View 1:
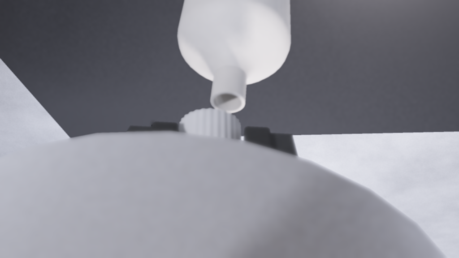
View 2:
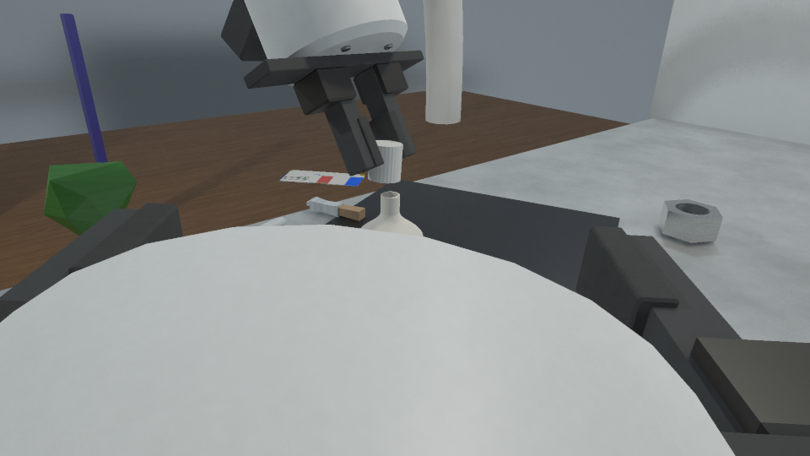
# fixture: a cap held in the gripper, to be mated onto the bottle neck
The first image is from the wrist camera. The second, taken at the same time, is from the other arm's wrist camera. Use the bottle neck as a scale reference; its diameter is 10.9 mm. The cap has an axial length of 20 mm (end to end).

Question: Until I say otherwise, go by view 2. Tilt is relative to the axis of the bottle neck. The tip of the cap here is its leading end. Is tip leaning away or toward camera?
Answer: toward
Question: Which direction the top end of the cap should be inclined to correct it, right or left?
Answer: It should be inclined to the left.
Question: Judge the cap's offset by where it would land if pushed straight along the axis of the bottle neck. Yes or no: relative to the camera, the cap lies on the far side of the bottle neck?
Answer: No
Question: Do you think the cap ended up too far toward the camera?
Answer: Yes
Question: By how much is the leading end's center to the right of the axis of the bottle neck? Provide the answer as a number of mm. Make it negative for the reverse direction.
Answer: -3
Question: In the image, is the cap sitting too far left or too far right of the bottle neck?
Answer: Left
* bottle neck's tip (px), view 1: (227, 102)
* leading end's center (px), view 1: (210, 126)
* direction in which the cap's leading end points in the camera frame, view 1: [-0.02, -0.82, 0.57]
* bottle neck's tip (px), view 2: (390, 194)
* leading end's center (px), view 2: (384, 178)
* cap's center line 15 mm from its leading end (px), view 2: (385, 152)
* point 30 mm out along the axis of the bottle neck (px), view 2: (390, 142)
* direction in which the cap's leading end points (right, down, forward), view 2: [-0.07, 0.94, 0.34]
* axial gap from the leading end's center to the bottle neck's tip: 10 mm
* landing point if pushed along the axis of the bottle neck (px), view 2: (384, 196)
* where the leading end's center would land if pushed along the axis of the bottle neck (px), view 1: (213, 99)
